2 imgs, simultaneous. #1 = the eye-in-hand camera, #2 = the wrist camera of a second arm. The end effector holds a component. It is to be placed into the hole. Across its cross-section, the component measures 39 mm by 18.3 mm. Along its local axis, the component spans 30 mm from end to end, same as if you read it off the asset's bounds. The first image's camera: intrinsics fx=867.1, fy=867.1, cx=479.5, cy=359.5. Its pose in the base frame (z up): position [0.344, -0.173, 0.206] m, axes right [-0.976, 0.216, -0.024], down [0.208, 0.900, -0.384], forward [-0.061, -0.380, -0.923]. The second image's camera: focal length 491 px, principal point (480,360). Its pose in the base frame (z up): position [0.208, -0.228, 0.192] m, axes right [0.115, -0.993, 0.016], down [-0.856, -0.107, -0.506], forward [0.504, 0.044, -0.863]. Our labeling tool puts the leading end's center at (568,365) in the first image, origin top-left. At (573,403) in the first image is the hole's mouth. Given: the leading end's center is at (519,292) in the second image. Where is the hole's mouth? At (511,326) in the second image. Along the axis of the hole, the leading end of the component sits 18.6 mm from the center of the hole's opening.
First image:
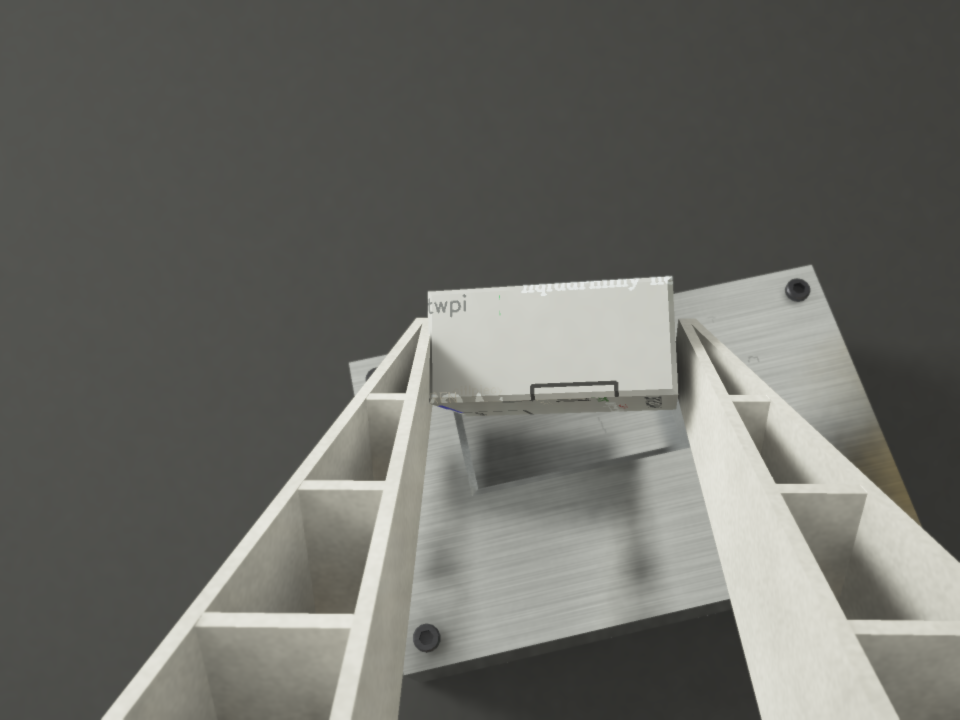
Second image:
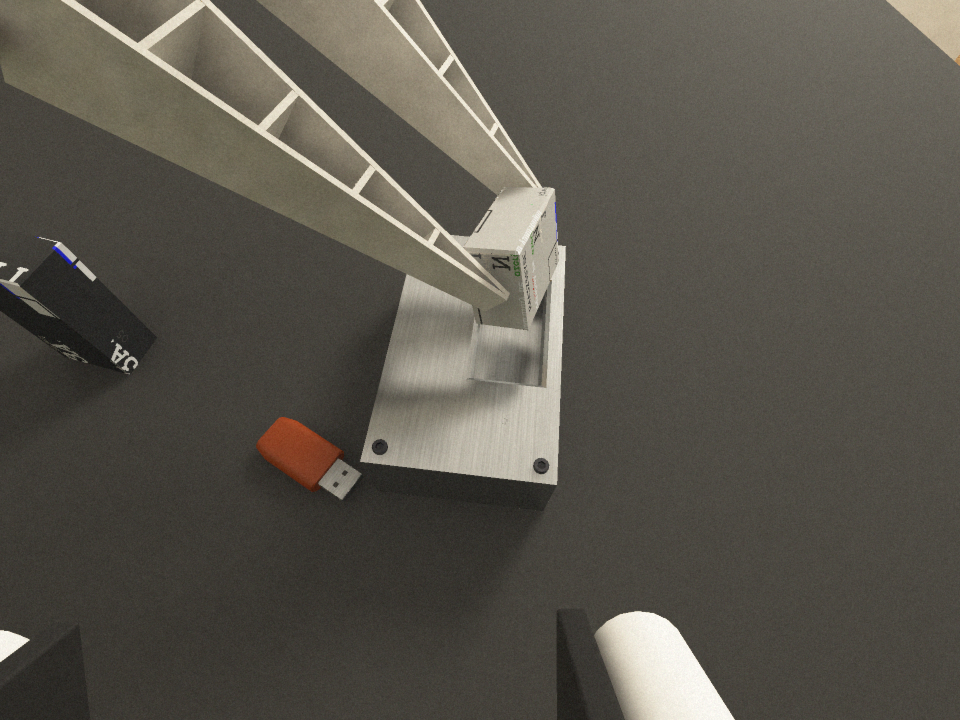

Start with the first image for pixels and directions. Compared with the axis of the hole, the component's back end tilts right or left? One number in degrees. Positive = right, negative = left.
-7

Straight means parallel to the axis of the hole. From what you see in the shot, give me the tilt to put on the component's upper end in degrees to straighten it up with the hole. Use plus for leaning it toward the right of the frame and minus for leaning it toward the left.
7°

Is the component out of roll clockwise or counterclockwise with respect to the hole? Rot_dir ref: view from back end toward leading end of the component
Clockwise

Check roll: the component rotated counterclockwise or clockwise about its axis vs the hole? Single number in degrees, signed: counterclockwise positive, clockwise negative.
-13

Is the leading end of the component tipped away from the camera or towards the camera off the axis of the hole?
Away

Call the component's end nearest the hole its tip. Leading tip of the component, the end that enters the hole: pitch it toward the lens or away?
Toward the lens

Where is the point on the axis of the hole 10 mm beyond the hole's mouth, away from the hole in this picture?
(577,386)

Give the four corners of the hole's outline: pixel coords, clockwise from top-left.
(451,370), (662,325), (700,437), (478,487)

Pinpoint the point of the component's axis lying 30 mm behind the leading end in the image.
(547,340)

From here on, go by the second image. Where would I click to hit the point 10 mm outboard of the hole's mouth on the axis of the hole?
(513,311)

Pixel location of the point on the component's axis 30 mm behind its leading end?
(510,216)

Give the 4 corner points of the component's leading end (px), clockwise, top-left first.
(513,260), (556,264), (526,330), (479,324)

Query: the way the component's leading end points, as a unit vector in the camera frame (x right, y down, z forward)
[0.16, 0.70, 0.69]

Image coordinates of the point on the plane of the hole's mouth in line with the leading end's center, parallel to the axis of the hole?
(515,322)

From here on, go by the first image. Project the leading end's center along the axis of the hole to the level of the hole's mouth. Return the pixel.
(562,398)
